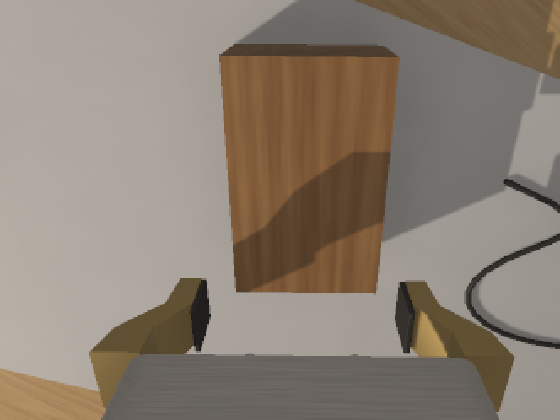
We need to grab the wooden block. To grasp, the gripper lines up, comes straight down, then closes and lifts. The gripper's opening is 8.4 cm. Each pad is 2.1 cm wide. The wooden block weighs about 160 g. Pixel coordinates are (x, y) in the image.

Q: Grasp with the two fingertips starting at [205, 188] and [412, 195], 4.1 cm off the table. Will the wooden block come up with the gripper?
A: No
